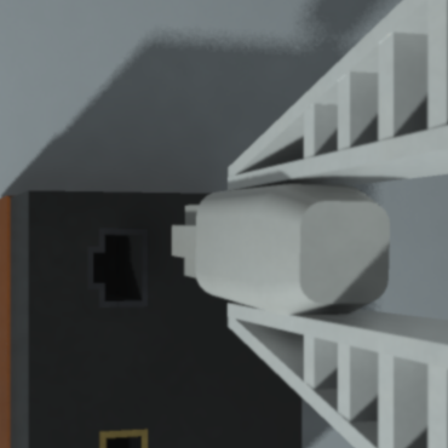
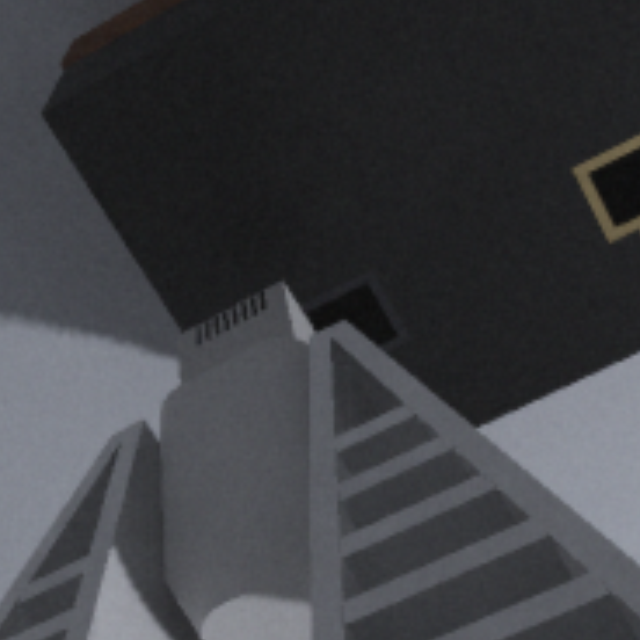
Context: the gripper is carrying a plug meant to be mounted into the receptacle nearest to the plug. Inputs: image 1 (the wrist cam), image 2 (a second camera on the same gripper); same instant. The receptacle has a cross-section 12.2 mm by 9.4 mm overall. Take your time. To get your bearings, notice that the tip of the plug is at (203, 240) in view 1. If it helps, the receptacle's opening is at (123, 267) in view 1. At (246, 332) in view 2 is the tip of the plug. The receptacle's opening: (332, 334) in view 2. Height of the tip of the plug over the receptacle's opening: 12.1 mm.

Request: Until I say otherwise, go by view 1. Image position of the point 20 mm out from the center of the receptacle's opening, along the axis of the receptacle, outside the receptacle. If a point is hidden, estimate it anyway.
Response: (168, 271)
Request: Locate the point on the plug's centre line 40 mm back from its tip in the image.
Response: (335, 251)
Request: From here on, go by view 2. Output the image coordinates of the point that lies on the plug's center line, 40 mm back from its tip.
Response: (290, 616)
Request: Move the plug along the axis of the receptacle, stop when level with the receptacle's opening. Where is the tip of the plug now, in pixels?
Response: (247, 282)
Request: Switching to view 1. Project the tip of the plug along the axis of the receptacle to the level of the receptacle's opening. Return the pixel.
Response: (173, 241)
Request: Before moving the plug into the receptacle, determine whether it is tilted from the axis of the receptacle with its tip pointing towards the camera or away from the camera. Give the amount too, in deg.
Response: Away, 6°
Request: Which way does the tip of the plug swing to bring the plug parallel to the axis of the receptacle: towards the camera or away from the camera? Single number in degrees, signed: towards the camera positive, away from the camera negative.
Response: +6
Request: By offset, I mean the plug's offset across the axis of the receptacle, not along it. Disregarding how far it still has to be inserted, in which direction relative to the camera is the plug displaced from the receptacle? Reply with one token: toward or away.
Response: away
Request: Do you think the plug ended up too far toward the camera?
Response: No
